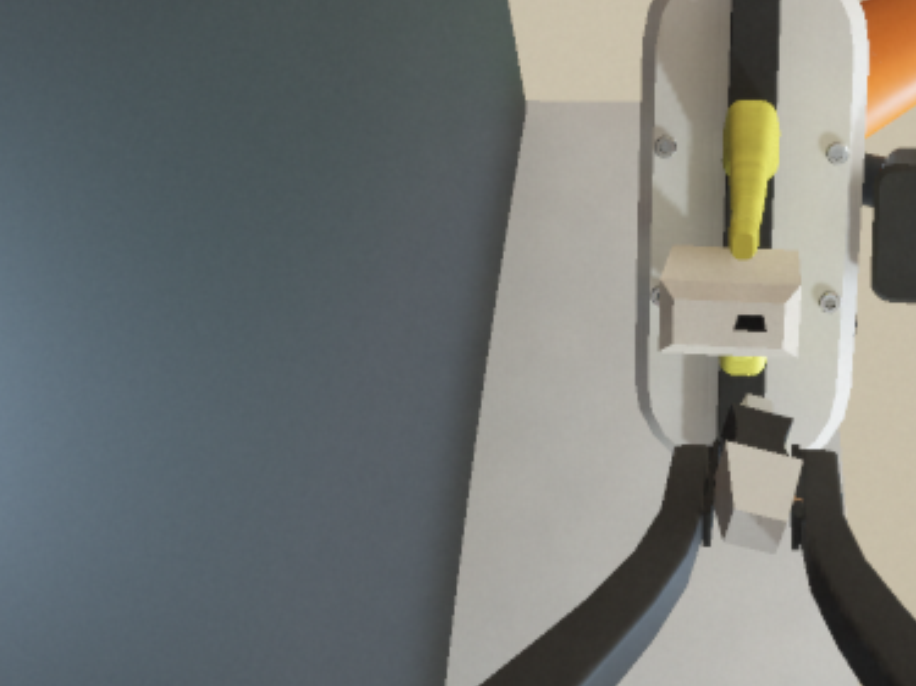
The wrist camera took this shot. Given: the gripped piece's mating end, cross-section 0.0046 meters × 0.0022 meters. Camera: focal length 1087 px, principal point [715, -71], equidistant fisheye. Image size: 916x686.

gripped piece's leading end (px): [757, 403]
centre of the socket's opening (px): [750, 323]
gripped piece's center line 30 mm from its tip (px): [755, 497]
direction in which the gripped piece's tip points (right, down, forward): [0.04, 0.06, 1.00]
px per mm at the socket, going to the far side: 5.8
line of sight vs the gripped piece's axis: 21 degrees
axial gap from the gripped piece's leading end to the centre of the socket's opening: 25.8 mm
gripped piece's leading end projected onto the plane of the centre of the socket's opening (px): [760, 340]
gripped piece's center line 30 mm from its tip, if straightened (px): [752, 505]
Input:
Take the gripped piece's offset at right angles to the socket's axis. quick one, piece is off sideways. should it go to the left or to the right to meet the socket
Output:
to the left
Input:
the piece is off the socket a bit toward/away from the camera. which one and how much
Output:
away, 2.9 mm
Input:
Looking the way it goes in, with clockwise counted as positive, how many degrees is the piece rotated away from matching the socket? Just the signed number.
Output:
+14
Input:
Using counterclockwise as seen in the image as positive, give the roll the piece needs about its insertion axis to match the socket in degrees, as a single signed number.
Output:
14
